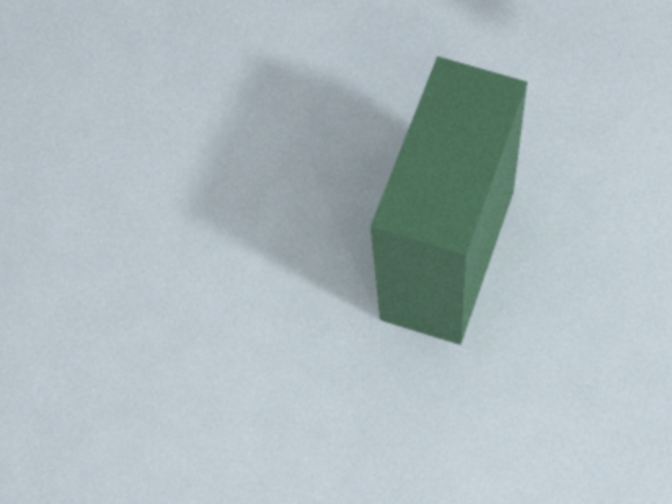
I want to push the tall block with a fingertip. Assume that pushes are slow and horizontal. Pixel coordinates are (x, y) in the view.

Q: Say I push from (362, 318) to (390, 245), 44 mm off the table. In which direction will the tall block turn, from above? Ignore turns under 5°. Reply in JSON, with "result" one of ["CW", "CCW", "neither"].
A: {"result": "CW"}
